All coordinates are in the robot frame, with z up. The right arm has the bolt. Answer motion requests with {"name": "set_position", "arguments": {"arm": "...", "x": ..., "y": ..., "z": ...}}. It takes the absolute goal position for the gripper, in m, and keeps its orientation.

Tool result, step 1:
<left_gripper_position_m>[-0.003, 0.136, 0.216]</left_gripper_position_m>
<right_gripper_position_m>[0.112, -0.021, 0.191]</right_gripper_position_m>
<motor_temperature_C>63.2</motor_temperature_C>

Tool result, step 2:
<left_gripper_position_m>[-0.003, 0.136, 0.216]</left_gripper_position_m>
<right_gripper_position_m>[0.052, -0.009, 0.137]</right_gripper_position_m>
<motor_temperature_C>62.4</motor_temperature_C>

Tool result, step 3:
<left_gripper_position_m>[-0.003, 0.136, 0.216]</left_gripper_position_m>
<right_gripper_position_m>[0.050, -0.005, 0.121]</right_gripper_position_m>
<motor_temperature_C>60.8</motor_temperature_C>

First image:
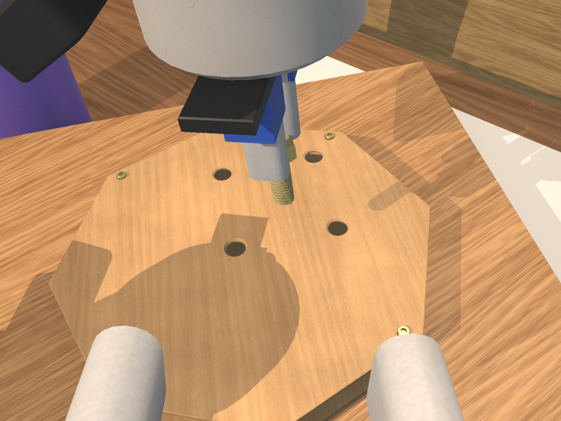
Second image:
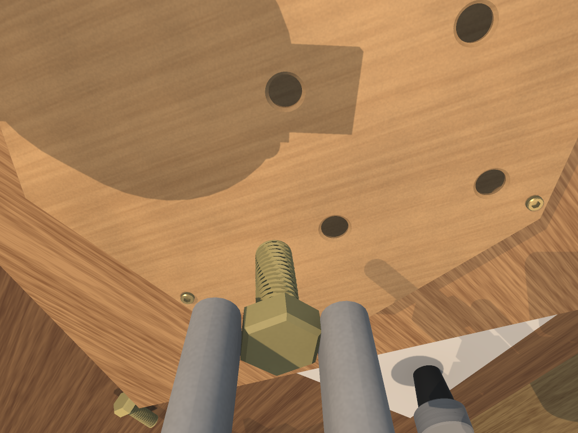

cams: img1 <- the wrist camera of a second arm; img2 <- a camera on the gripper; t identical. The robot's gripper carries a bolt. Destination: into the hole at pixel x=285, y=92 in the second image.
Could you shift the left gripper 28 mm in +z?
{"name": "set_position", "arguments": {"arm": "left", "x": -0.003, "y": 0.136, "z": 0.244}}
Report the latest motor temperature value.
60.8 C
